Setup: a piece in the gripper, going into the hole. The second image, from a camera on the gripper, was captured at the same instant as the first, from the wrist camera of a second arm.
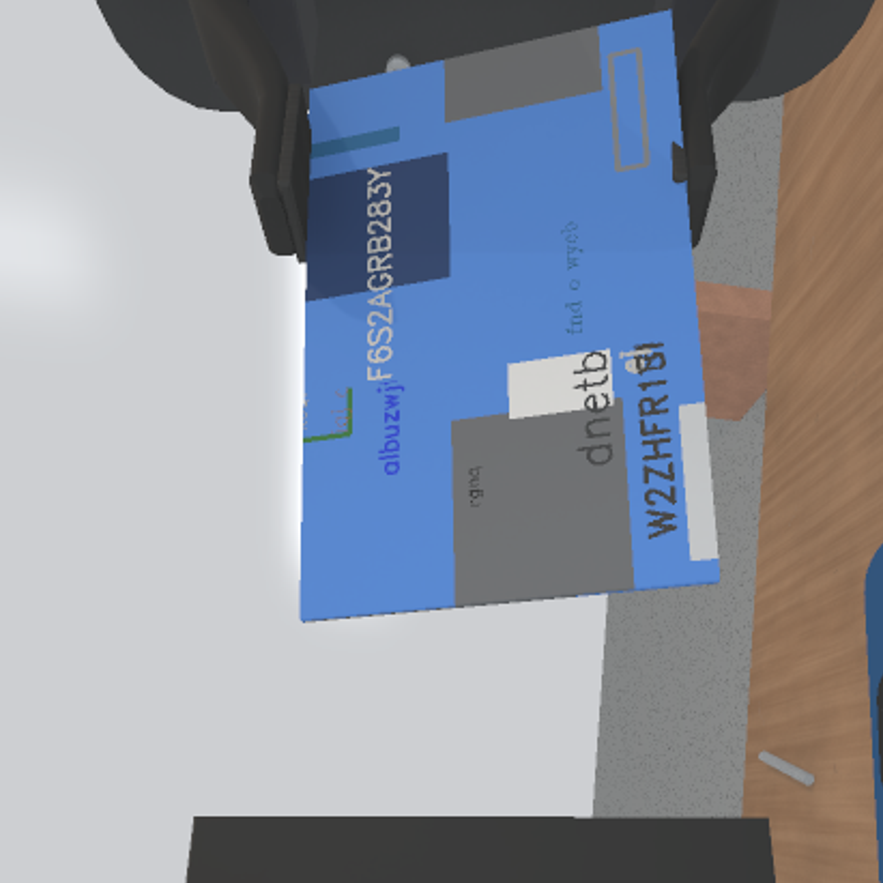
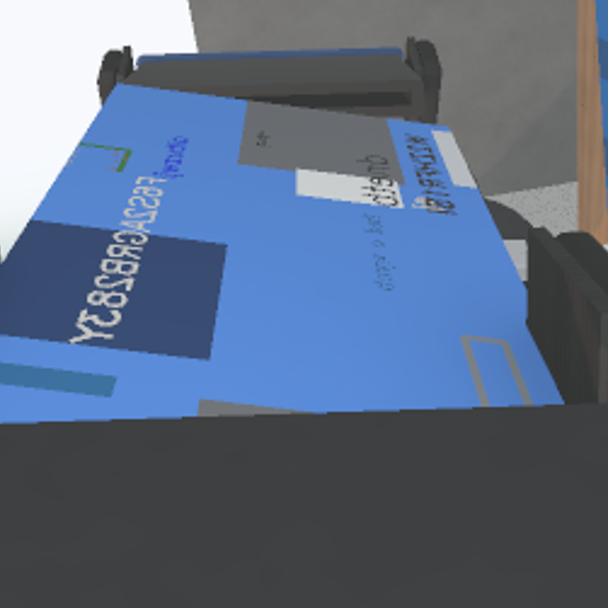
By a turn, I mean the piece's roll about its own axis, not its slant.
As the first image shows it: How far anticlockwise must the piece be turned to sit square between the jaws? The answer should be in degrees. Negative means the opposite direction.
-9

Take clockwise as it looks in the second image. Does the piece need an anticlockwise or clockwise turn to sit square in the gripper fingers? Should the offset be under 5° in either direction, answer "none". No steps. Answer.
Anticlockwise
